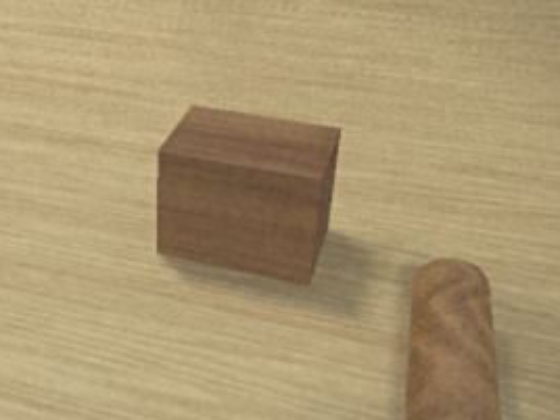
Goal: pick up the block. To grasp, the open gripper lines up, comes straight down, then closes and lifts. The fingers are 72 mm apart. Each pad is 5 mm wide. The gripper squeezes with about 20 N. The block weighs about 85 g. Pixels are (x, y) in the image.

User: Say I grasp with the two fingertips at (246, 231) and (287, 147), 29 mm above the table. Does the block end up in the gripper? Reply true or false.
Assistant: true
